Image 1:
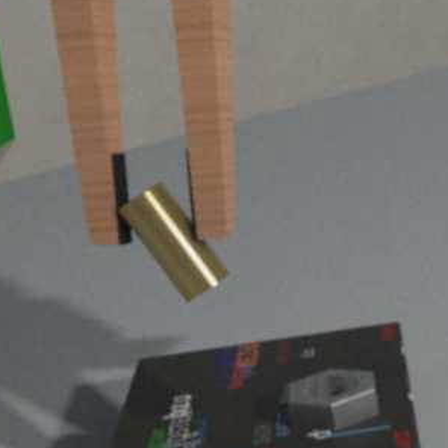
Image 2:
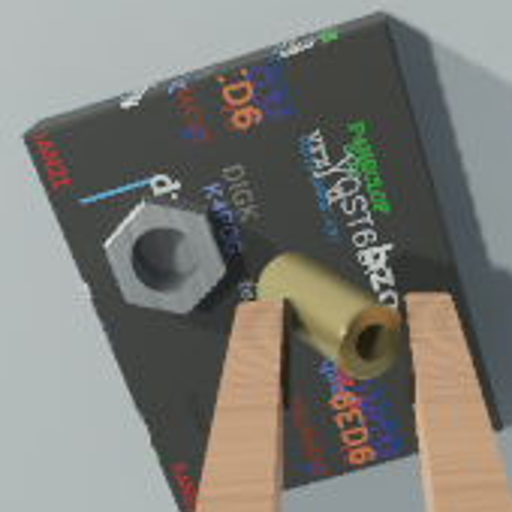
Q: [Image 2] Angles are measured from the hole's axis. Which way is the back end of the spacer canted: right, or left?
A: It's canted right.
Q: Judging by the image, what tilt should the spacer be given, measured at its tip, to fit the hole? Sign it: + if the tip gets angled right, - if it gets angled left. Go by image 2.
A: 28.5°
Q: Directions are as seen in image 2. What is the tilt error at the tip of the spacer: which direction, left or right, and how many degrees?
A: Left, 28.5°
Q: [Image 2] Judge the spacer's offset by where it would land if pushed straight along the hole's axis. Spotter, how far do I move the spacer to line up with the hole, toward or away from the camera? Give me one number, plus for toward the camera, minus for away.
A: -11.0 mm
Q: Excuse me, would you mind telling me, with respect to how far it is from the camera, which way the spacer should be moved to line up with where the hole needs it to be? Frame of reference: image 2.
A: Farther from the camera
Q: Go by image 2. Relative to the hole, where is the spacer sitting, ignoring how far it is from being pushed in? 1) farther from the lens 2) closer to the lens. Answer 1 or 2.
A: 2
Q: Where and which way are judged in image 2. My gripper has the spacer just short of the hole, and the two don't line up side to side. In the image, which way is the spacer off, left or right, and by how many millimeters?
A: Right, 22.5 mm
